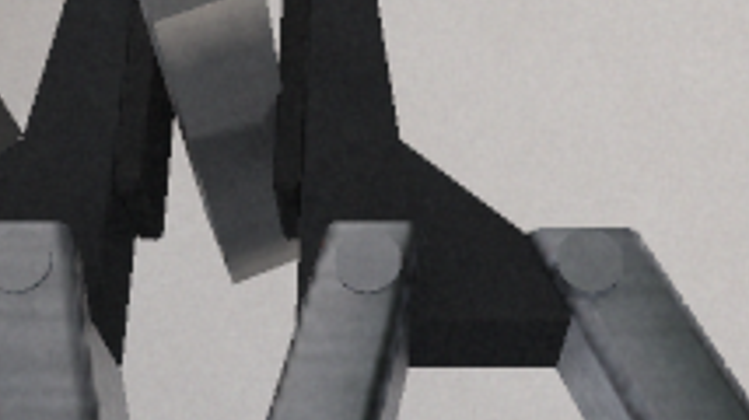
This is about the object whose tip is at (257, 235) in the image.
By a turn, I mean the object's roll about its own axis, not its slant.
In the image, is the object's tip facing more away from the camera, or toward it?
Away
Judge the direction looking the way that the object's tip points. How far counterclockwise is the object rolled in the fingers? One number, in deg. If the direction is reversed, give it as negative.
23
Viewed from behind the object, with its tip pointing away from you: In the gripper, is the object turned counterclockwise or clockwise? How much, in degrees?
Counterclockwise, 23°
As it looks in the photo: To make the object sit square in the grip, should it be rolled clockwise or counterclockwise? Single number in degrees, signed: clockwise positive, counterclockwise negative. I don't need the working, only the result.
23
